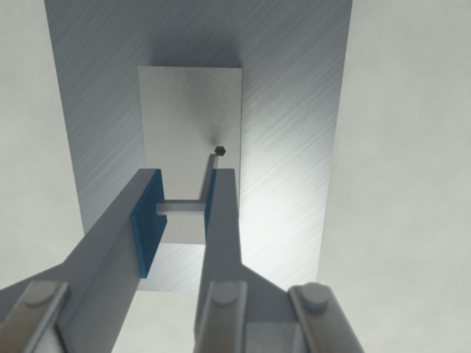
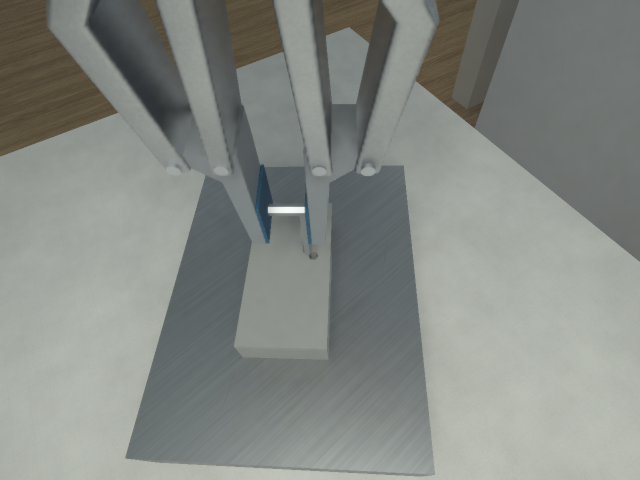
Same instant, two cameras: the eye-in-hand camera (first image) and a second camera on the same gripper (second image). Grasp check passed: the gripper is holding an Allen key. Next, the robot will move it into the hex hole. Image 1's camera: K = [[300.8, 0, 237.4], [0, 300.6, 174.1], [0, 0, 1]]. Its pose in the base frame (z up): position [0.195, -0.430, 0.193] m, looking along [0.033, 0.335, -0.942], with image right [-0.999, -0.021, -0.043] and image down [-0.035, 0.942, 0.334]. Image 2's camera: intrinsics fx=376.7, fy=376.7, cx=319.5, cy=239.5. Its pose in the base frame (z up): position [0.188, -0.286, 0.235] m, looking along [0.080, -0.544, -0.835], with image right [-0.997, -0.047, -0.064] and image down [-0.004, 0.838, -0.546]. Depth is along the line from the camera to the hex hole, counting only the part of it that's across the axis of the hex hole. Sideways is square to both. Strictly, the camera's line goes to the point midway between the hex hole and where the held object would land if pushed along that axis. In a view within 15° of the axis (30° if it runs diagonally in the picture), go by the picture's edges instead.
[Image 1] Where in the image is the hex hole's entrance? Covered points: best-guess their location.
(220, 151)

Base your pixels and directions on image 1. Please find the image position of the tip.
(213, 157)

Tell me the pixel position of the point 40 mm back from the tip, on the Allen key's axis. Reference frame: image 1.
(204, 203)

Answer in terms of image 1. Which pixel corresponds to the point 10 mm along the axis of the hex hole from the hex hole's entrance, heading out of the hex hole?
(217, 157)

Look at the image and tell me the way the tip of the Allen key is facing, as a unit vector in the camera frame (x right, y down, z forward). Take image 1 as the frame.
[0.00, -0.43, 0.90]

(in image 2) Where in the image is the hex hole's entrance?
(313, 255)

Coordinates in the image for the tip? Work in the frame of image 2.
(307, 251)

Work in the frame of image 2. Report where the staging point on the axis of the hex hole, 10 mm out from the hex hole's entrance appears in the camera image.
(311, 246)

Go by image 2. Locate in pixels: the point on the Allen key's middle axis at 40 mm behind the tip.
(302, 213)

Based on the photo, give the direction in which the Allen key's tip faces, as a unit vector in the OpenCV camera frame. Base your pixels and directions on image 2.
[0.02, 0.46, 0.89]

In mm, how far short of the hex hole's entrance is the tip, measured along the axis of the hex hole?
6.7 mm

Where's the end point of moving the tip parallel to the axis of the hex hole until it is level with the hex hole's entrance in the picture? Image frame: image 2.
(308, 257)

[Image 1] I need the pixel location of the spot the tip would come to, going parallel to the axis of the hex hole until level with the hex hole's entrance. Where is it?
(214, 153)

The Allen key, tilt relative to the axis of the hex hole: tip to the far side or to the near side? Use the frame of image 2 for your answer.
Far side

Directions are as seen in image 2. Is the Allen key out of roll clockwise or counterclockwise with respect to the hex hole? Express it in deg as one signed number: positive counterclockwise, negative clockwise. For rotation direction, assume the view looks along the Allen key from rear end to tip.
1

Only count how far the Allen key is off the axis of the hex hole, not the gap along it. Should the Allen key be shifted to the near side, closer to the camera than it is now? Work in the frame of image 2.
No
